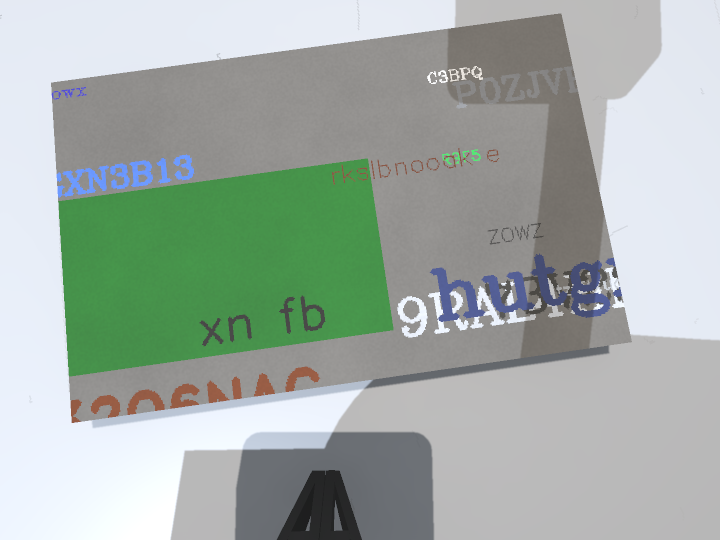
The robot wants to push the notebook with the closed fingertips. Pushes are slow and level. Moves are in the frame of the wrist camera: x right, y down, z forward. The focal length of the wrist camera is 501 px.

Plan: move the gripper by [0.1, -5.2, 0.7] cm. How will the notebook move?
It slides along with almost no turn.
